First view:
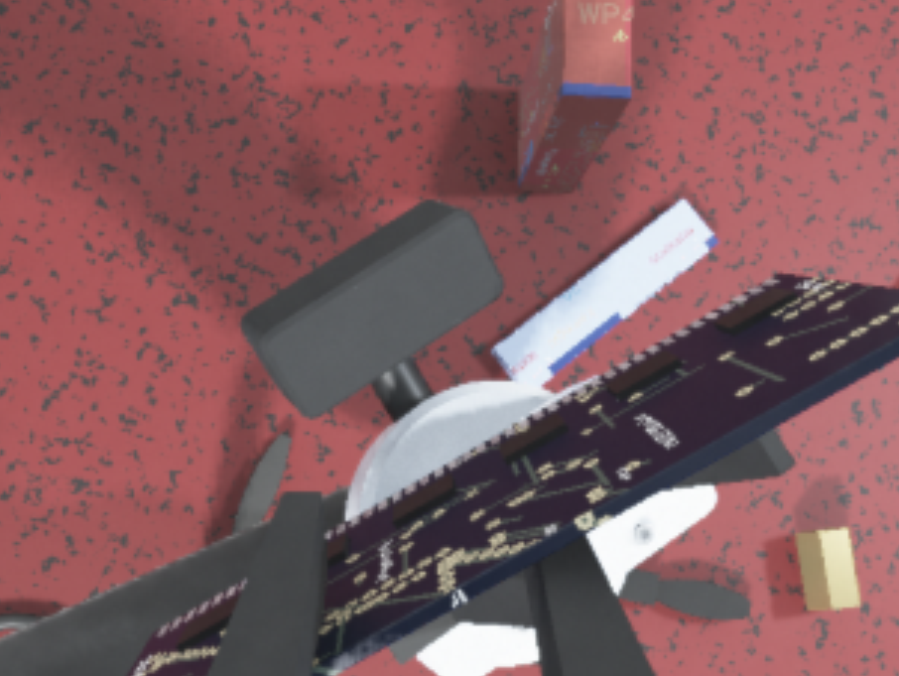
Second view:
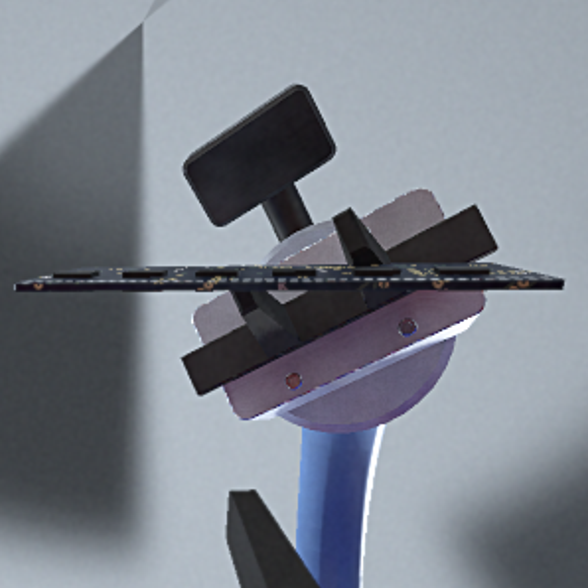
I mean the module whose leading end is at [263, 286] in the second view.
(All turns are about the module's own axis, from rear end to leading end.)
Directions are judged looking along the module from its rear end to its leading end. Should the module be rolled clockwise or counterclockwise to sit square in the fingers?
clockwise
